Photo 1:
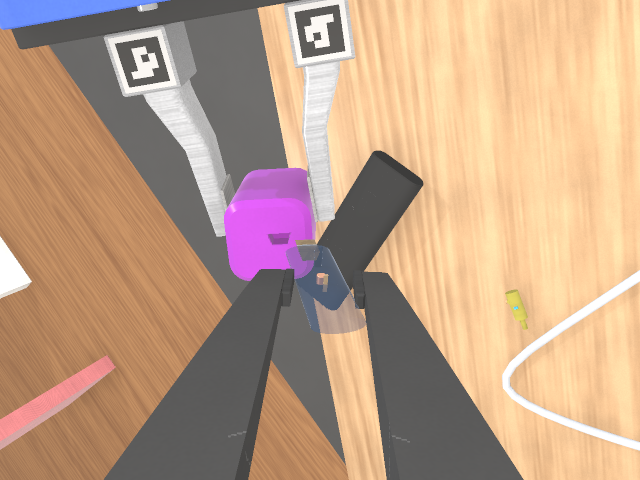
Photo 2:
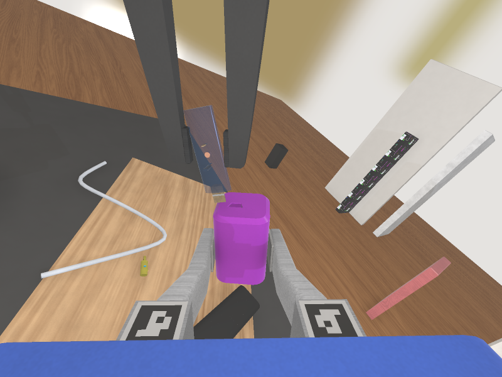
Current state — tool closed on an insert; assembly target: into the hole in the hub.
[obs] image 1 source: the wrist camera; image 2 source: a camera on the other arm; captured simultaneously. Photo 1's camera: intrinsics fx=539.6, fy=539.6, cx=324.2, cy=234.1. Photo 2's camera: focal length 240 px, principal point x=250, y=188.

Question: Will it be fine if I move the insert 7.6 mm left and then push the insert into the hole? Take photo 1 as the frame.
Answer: Not yet. Tilt the insert's tail end 13° left, pivoting on its tip. Twist it 7° counterclockwise, as seen from its tail end. Then make that move, and guide it straight in.
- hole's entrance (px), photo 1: x=279, y=239
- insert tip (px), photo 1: x=304, y=243
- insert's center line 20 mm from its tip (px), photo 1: x=317, y=275
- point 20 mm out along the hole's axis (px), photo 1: x=273, y=266
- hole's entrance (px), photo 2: x=235, y=204
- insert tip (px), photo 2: x=221, y=201
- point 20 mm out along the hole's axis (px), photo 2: x=235, y=166
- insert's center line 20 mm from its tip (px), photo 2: x=211, y=162
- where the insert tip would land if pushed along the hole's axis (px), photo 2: x=221, y=202
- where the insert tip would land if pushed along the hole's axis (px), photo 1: x=304, y=242
